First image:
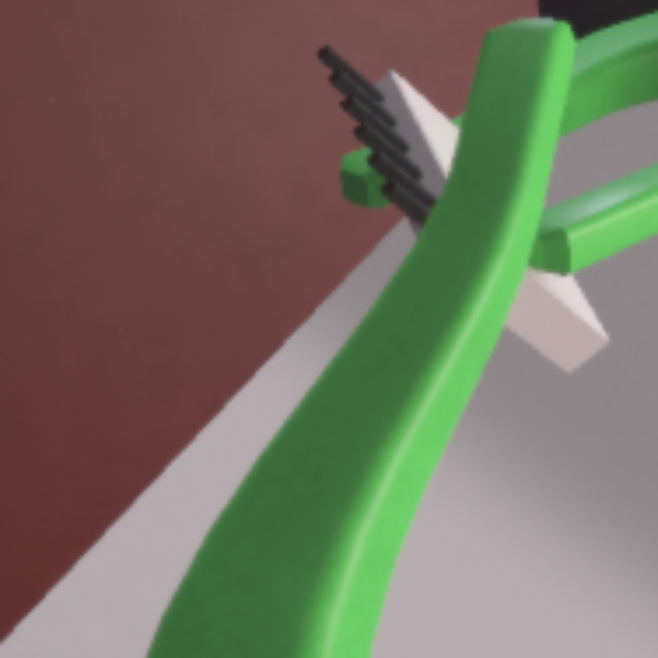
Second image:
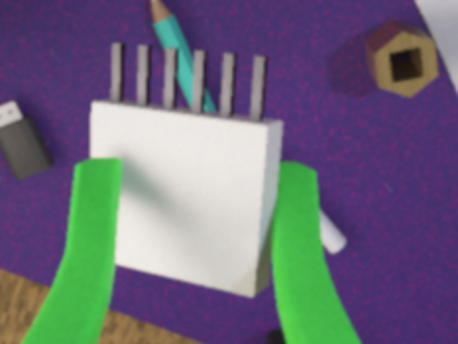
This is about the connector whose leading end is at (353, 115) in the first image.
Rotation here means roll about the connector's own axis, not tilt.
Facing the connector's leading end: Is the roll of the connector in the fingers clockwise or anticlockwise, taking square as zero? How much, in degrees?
Clockwise, 29°

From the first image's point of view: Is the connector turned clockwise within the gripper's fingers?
Yes
